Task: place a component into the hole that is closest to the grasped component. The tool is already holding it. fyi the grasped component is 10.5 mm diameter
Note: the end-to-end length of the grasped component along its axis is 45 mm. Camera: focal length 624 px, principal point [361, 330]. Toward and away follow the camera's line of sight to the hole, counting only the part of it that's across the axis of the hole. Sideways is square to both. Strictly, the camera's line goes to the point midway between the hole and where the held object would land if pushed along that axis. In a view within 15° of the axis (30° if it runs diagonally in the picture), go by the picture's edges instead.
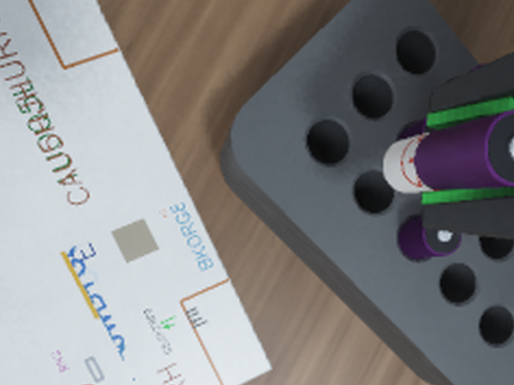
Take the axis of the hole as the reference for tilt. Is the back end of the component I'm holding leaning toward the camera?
Yes.

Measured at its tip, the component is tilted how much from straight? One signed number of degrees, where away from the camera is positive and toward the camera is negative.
+4°

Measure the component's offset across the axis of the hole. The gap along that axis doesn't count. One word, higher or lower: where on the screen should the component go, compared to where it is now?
lower

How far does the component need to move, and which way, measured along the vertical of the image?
2.3 mm toward the bottom

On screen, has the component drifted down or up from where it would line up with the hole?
Up

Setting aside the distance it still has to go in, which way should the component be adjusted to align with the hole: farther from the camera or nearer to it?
Farther

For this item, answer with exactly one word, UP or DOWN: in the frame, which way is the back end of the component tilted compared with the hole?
DOWN

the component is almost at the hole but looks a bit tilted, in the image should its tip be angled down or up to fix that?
its tip should be angled down.

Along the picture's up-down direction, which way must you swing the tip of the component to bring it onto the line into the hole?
Downward
